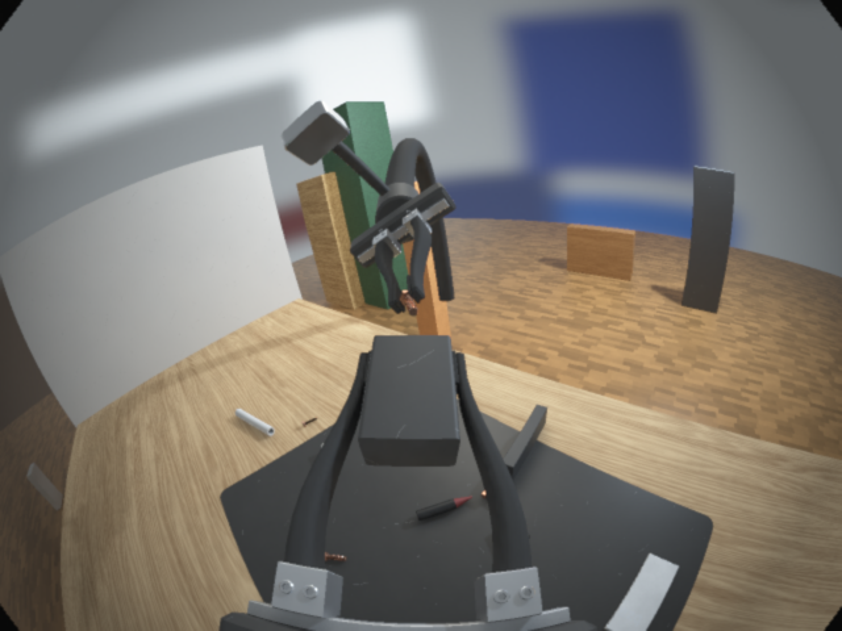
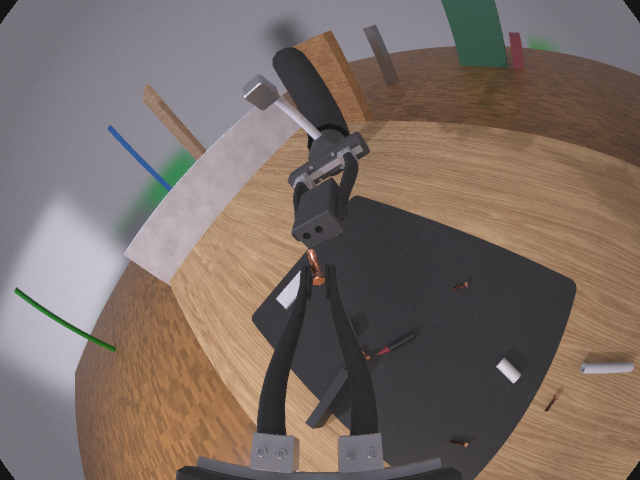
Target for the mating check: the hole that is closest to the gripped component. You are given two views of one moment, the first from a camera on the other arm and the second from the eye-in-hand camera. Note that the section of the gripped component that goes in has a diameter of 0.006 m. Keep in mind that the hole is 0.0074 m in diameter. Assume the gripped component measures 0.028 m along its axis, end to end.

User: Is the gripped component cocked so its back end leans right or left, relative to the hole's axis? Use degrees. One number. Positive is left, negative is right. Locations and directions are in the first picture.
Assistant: 10
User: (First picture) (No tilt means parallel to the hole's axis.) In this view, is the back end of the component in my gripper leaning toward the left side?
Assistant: Yes
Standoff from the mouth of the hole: 28.8 mm
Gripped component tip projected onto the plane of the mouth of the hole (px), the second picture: (314, 227)
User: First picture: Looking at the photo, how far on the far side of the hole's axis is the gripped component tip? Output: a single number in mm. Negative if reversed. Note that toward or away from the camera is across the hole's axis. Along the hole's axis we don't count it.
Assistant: -3.6
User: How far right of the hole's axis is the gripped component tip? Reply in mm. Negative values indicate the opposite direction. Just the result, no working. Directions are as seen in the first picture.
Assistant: 1.8
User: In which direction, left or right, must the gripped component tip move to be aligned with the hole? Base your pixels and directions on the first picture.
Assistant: Left
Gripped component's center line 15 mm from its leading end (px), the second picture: (315, 267)
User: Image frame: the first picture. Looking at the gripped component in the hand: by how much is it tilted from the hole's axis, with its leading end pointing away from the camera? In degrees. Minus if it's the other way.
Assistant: -15
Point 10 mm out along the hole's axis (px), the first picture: (409, 337)
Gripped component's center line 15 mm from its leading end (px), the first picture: (409, 303)
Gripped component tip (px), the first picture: (413, 311)
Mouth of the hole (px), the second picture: (319, 229)
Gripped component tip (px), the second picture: (310, 251)
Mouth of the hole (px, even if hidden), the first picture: (408, 349)
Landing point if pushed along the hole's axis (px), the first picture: (412, 344)
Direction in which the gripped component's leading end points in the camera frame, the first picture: [0.19, 0.40, -0.90]
